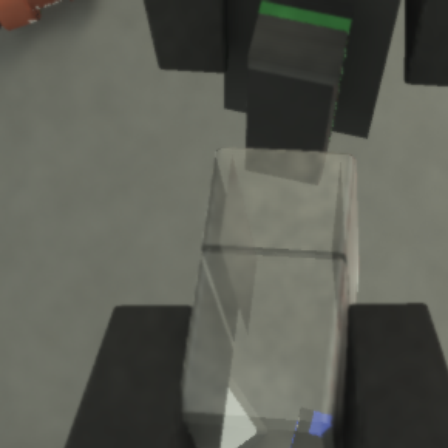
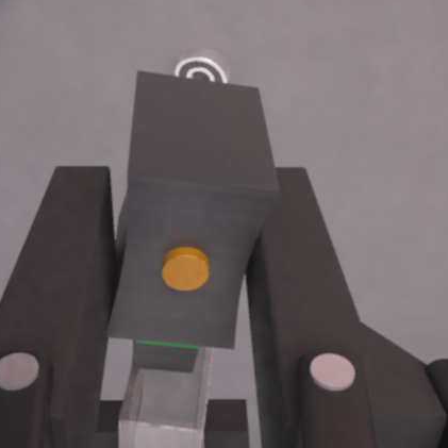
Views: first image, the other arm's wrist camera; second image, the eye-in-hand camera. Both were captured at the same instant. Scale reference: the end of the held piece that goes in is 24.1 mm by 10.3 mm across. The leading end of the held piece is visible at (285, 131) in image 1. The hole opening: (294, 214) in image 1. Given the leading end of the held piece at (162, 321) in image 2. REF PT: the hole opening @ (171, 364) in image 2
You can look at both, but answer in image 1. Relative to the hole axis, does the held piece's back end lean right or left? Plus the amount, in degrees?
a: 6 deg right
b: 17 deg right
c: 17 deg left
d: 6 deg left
a

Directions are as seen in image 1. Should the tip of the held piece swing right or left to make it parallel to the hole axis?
Right

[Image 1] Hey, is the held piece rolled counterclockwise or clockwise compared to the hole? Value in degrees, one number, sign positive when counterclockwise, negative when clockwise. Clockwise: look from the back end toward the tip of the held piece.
8

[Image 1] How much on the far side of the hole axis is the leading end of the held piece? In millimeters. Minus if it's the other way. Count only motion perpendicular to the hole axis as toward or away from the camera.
0.2
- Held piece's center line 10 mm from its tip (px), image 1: (302, 63)
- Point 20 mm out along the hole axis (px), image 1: (310, 72)
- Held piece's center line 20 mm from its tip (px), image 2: (179, 236)
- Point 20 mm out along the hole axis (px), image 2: (177, 285)
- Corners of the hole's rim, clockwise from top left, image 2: (152, 314), (208, 321), (194, 423), (129, 414)
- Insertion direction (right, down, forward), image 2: [-0.07, 0.82, 0.57]
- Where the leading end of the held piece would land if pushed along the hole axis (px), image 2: (160, 363)
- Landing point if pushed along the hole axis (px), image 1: (275, 213)

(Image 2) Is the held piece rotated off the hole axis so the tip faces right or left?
Left

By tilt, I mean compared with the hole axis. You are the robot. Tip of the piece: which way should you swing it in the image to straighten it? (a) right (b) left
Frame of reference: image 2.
a

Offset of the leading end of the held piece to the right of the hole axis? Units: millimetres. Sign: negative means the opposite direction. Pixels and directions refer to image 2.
-2.2

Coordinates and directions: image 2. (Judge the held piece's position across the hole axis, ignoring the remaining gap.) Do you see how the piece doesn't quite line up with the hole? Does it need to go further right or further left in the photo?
It needs to go further right.
